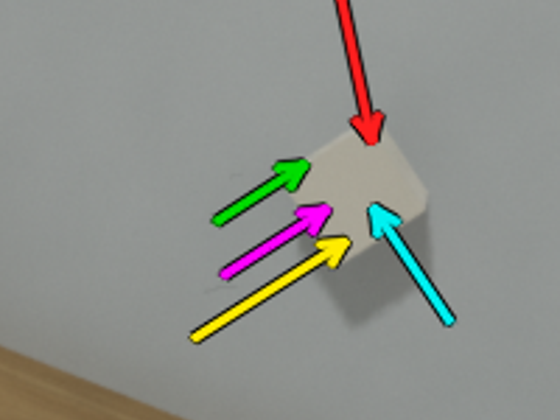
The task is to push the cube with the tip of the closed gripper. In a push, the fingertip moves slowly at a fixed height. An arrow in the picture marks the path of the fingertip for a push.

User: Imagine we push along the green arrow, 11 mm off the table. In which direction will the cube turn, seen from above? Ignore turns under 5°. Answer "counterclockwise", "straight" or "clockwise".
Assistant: clockwise
